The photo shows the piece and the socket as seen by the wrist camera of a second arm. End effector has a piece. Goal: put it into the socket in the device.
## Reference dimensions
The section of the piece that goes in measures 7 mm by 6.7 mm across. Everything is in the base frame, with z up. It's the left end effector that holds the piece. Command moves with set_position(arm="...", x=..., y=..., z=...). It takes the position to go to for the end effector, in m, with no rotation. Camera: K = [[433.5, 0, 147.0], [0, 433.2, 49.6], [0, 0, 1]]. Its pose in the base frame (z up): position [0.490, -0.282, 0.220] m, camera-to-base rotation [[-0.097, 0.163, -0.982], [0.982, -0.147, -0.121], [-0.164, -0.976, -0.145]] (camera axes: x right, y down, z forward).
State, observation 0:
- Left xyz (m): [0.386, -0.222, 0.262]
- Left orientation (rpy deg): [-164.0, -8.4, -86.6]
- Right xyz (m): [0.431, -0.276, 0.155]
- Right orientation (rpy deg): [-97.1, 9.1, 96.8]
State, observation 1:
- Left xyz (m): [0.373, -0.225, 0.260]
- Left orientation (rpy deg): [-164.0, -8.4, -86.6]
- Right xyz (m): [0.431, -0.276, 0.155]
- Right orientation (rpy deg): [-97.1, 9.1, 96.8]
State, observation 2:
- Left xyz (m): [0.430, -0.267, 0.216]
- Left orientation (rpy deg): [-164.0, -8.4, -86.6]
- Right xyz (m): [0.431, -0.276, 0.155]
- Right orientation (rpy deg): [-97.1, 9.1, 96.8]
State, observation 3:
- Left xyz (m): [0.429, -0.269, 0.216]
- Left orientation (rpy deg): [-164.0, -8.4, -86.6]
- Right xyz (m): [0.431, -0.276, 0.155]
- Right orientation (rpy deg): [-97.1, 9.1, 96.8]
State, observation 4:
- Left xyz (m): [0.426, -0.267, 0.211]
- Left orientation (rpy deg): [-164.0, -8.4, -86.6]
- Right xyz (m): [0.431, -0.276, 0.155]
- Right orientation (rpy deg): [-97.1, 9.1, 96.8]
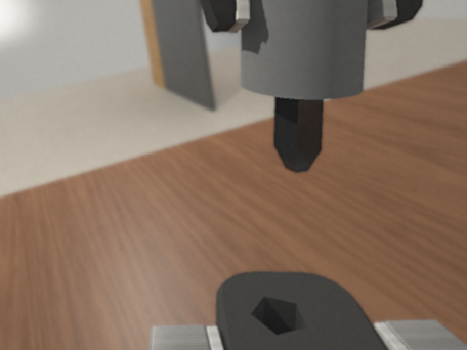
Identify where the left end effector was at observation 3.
[0.429, -0.269, 0.216]

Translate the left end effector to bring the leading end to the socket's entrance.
set_position(arm="left", x=0.430, y=-0.273, z=0.189)
